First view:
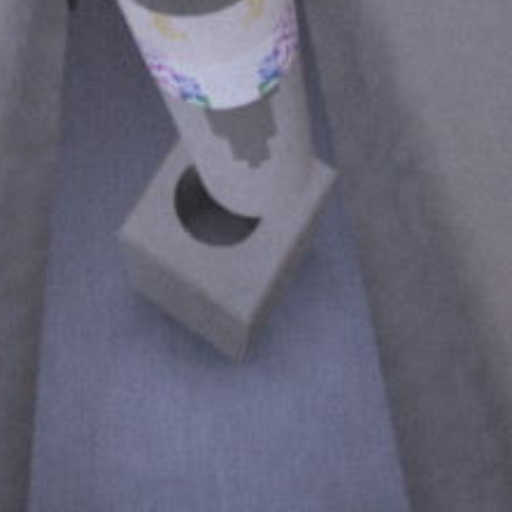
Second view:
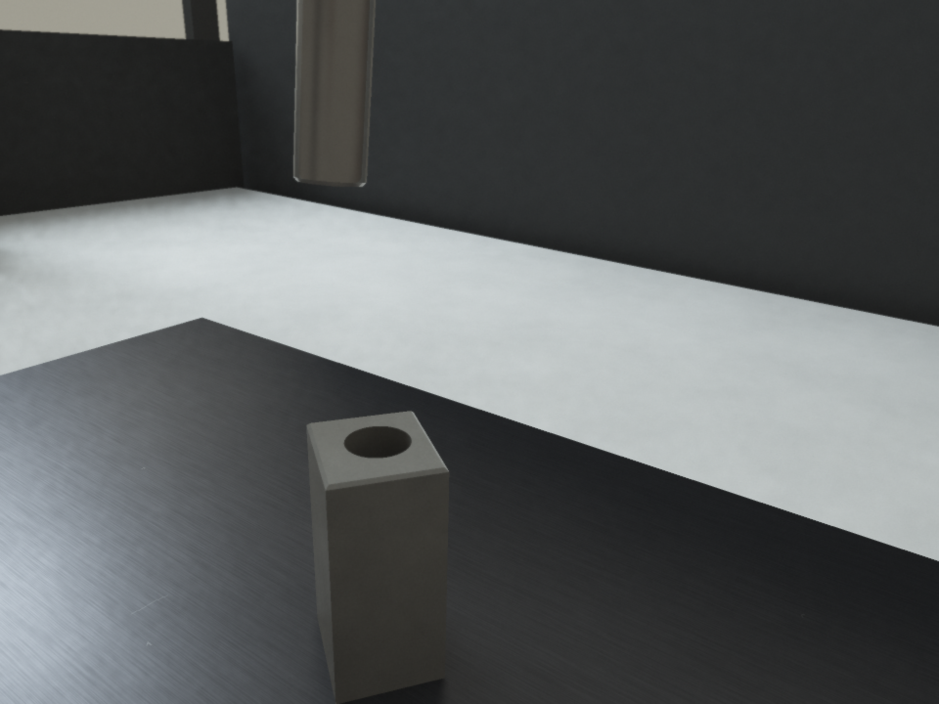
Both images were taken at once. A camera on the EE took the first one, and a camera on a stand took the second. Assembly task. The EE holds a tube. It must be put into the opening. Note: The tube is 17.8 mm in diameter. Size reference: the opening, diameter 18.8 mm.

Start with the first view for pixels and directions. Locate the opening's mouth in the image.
[218, 200]

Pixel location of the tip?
[255, 159]

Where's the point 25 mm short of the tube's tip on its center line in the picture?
[241, 112]

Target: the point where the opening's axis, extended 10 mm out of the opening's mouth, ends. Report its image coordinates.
[218, 189]

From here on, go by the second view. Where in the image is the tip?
[330, 183]

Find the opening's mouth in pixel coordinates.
[378, 441]

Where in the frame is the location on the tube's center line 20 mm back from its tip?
[333, 97]

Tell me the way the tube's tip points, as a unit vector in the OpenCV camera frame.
[-0.09, 0.96, 0.28]

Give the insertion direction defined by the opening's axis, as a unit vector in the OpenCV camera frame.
[-0.03, 0.93, 0.36]

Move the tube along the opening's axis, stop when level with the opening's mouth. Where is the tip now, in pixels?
[340, 437]

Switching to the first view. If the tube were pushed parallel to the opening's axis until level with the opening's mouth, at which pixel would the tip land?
[246, 249]

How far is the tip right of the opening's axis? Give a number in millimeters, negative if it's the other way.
5

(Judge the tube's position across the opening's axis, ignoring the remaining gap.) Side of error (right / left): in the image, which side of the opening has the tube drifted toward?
Right

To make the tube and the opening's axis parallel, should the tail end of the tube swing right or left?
Right

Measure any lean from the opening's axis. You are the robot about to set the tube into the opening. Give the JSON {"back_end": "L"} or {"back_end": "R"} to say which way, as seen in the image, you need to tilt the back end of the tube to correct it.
{"back_end": "R"}

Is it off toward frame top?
No

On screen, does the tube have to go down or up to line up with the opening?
Up

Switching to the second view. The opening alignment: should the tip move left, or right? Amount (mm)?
10 mm right

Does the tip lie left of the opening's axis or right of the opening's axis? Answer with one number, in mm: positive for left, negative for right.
10
